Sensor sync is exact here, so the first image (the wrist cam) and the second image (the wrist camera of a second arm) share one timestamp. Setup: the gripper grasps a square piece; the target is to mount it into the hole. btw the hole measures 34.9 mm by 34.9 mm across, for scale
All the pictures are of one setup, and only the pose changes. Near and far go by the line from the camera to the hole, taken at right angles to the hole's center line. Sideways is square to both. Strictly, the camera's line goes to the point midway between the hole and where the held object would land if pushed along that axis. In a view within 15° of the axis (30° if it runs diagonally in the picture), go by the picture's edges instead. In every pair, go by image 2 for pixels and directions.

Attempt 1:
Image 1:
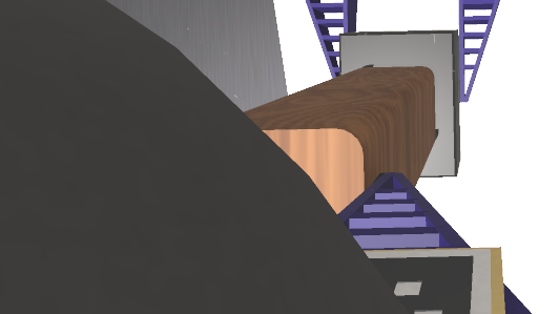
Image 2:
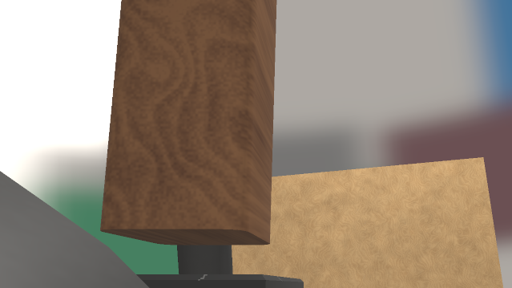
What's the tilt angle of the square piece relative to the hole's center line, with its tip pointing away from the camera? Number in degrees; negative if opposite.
0
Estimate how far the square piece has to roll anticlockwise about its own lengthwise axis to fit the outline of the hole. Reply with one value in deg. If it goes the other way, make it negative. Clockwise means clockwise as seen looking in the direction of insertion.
0
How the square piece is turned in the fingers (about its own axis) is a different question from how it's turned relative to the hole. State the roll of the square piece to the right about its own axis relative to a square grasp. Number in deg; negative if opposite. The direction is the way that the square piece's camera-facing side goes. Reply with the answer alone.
0
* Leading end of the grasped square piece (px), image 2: [196, 238]

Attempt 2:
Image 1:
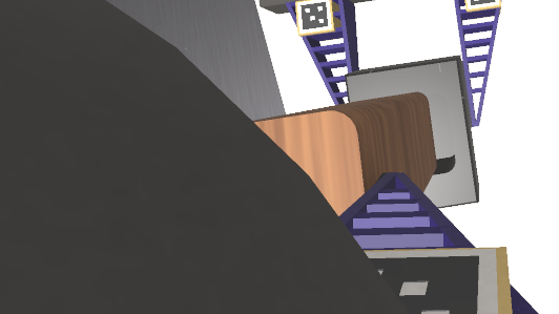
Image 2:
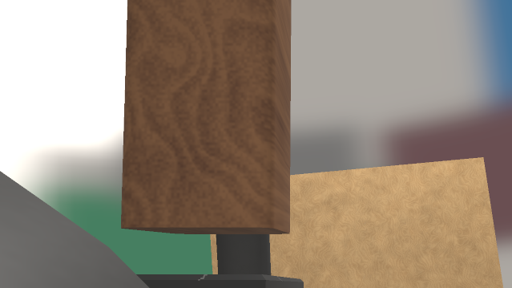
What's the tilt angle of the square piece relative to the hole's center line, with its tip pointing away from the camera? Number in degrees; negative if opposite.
5
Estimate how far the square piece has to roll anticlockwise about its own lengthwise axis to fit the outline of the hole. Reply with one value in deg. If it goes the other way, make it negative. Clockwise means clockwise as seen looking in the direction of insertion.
0
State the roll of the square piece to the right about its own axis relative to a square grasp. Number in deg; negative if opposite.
7
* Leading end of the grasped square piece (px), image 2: [217, 231]

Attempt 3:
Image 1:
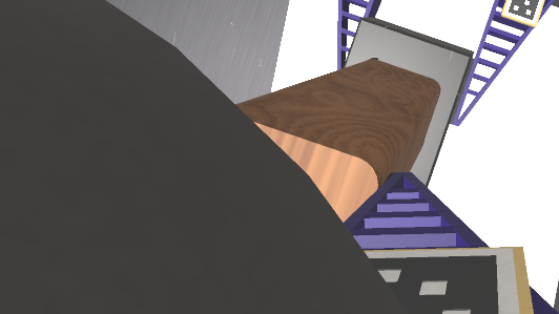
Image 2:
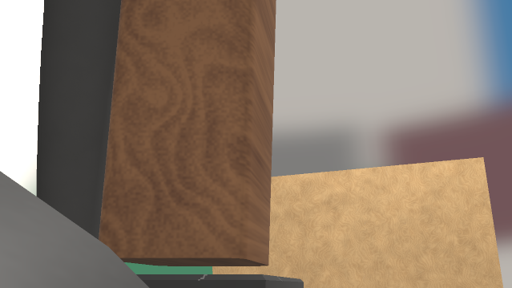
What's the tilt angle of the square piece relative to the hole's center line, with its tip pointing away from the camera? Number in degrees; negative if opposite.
0
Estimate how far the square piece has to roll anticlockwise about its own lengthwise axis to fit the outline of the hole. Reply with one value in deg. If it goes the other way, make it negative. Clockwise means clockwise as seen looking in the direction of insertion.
0
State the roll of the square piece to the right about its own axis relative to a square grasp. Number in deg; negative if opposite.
-20
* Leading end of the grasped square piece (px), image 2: [194, 262]

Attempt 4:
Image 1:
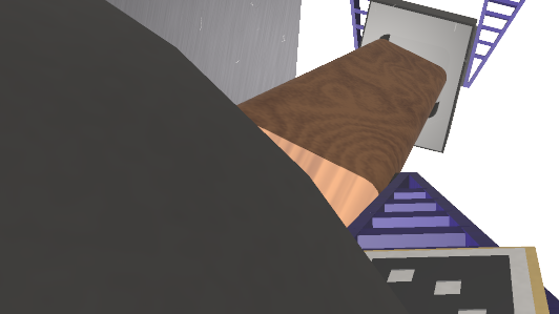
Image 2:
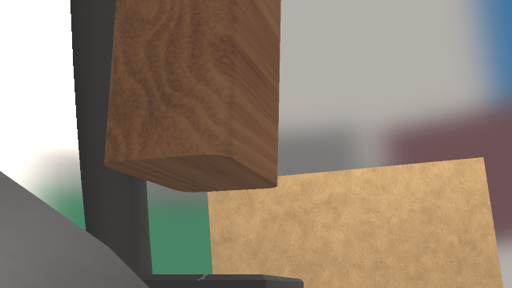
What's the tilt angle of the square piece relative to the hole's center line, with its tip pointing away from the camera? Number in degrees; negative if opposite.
1
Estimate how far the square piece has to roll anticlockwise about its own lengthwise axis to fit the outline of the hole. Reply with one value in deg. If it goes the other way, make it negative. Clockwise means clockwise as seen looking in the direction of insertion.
13
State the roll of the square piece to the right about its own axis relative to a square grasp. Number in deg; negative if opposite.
-28
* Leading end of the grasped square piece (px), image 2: [199, 176]

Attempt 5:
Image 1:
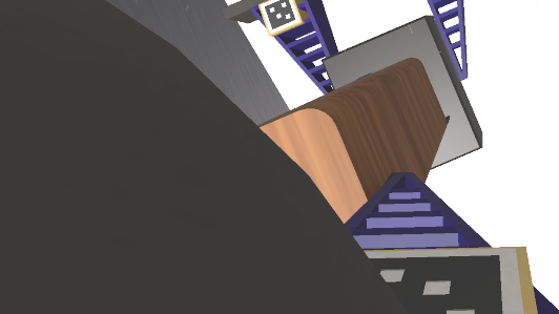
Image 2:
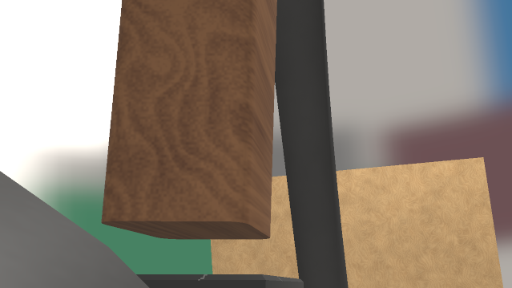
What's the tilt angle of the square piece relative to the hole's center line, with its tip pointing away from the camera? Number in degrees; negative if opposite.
0
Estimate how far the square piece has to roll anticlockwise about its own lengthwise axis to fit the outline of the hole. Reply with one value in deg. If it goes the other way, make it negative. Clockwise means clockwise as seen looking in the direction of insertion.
0
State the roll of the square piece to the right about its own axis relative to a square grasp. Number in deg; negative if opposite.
22
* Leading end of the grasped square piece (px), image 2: [197, 231]
